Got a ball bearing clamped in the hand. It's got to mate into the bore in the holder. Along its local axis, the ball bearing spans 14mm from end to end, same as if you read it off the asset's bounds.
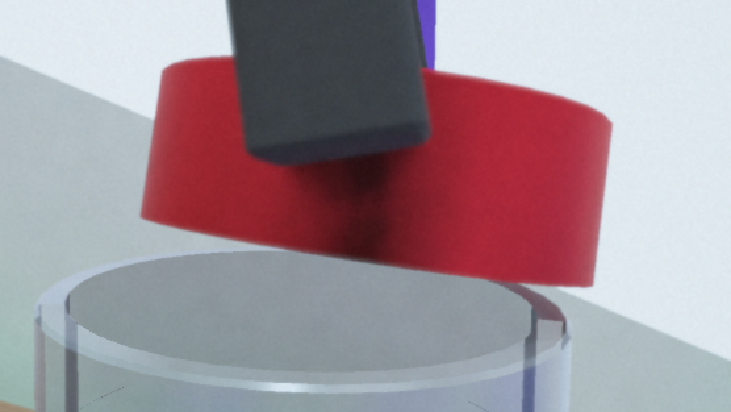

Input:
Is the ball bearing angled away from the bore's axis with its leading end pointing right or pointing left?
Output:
Left
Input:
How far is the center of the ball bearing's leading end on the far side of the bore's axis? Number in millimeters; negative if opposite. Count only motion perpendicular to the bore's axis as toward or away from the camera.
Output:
2.4
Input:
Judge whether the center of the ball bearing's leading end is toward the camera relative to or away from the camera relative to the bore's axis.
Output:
Away
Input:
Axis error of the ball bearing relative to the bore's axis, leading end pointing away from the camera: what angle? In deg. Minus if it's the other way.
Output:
-7
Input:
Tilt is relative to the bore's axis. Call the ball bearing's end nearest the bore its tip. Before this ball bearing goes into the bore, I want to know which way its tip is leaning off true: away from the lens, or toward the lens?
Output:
Toward the lens
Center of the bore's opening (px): (294, 293)
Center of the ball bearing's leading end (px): (354, 246)
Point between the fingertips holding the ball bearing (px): (382, 174)
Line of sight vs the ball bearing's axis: 87 deg
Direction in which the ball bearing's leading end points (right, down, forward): [-0.14, 0.99, -0.04]
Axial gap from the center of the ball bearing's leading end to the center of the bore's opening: 4.3 mm
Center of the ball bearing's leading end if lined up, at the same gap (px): (295, 248)
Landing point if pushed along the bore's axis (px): (354, 289)
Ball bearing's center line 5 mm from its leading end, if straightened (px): (355, 194)
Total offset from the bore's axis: 6.1 mm
